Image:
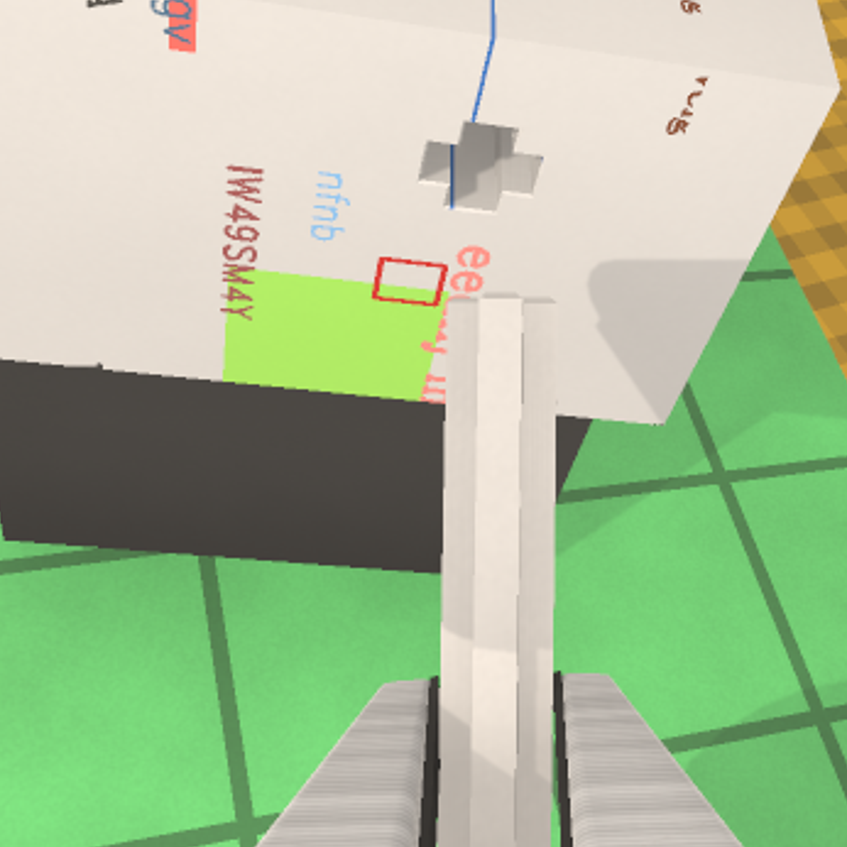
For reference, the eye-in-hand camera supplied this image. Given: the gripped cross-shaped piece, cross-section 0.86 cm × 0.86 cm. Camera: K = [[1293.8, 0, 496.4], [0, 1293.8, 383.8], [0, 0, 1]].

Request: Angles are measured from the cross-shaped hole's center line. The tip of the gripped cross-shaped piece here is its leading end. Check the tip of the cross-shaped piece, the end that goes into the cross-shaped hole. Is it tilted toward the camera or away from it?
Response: Toward the camera

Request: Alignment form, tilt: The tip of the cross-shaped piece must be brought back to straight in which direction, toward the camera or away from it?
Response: The tip must be brought back 33° away from the camera.

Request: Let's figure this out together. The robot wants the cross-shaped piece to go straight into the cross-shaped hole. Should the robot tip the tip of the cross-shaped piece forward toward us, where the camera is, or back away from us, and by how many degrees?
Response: Back away from us, 33 degrees.

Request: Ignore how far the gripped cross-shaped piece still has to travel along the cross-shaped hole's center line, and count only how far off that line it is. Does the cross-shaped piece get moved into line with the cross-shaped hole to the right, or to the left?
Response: left

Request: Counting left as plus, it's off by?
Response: -1.5 mm

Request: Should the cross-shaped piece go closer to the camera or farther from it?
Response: Closer

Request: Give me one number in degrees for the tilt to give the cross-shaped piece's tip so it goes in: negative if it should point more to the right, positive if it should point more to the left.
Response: +2°

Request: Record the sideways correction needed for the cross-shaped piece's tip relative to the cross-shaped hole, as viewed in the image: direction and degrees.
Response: Left, 2°
